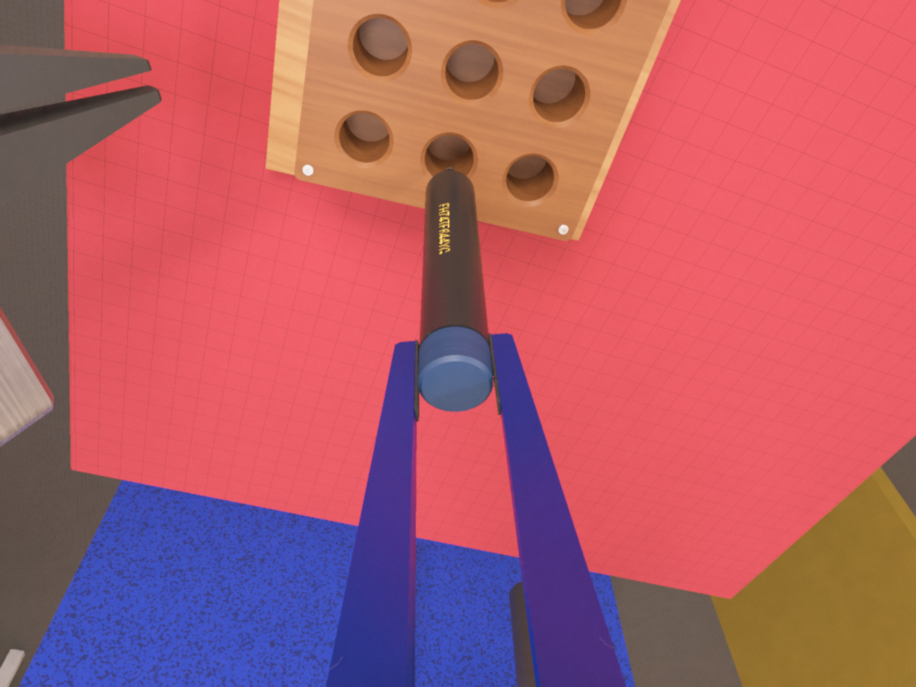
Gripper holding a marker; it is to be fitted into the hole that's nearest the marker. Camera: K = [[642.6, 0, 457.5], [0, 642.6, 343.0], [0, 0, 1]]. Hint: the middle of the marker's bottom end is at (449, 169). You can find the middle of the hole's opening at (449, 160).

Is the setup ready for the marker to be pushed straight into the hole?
Yes. It's lined up and straight, so push it straight in.
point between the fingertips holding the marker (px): (453, 342)
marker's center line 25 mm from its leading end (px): (450, 196)
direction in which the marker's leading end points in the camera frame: [-0.02, -0.61, 0.79]
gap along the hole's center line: 0.8 cm
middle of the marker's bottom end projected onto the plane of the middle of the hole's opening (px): (449, 161)
